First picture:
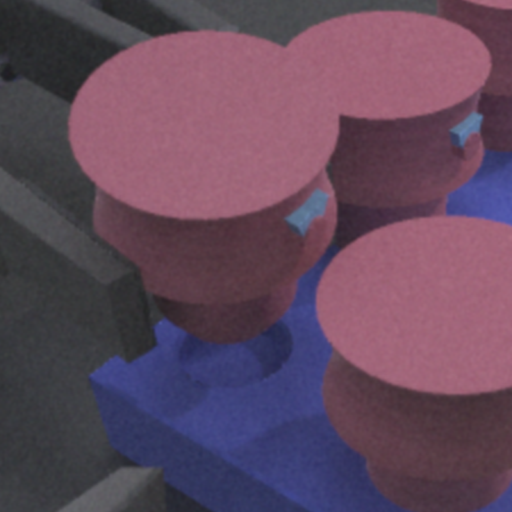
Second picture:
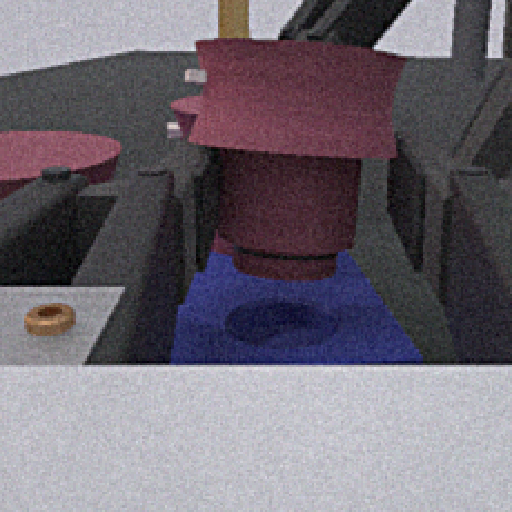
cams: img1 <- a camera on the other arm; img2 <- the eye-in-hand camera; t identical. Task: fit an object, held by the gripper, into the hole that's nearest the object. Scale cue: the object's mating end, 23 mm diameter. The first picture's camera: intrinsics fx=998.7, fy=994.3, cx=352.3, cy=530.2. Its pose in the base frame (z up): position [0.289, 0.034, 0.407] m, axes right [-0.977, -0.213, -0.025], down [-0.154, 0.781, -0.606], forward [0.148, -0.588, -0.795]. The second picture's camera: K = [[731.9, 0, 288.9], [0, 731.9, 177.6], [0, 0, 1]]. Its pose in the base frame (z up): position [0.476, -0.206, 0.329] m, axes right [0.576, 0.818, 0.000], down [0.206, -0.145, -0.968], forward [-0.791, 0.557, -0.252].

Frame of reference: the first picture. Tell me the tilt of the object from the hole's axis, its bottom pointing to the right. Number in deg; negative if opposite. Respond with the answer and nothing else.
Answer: -1

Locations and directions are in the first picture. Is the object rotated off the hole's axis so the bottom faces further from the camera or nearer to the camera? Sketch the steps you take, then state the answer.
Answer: Bottom at [227, 302]
30 mm back along its center line: [214, 195]
If it were straight, that would be at [207, 176]
The difference has a component of 17.2 px nearer to the camera
At about 3.12 px/mm, that's 17.2 / 3.12 = 5.5 mm
Its rear end leans asin(5.5 / 30) = 11° that way, so its bottom points further from the camera
Answer: Further

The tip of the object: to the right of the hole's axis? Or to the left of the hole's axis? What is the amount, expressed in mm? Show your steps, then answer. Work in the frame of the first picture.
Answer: Bottom at [227, 302], hole at [233, 345]
Gap along the axis ≈ 12.1 mm
Pushed straight in, it lands at [234, 346]
Its miss has a component of 0.5 px to the right
Scale that way ≈ 4.57 px/mm
Offset = 0.5 / 4.57 = 0.1 mm
Answer: Right, 0.1 mm
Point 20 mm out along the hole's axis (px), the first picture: [221, 272]
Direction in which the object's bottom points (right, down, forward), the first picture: [-0.03, 0.46, 0.89]
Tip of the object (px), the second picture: [283, 269]
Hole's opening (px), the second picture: [284, 321]
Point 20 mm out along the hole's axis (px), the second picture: [283, 235]
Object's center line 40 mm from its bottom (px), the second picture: [298, 85]
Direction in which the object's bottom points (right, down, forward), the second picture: [-0.08, 0.99, 0.08]
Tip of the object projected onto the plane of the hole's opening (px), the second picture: [283, 321]
